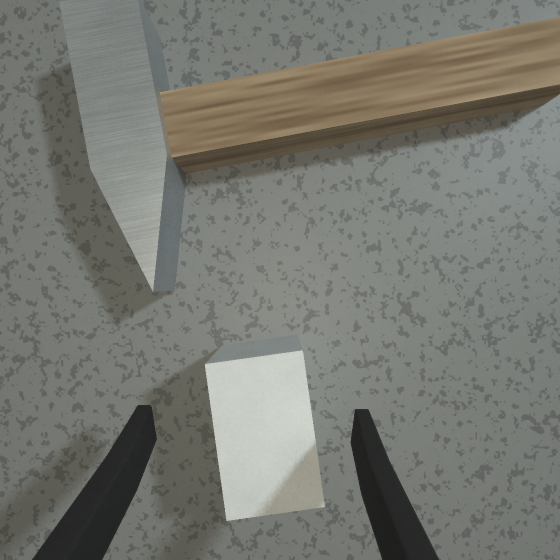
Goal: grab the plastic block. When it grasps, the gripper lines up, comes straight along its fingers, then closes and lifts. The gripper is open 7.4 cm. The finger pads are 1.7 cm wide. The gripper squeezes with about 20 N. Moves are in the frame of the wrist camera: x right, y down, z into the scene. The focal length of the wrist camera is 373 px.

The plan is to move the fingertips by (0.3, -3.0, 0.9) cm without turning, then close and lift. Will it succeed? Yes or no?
Yes

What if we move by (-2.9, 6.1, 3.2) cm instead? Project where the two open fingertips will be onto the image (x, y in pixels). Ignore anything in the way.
(115, 530) and (276, 533)
